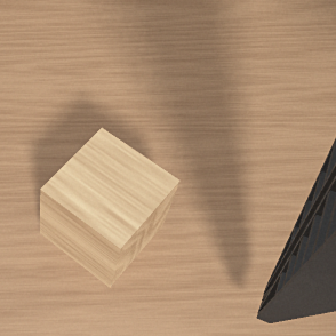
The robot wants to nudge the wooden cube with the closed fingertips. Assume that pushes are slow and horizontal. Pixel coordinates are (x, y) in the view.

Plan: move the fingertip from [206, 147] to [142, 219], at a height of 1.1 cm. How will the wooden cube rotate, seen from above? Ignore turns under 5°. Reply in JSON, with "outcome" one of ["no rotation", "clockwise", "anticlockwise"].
{"outcome": "clockwise"}
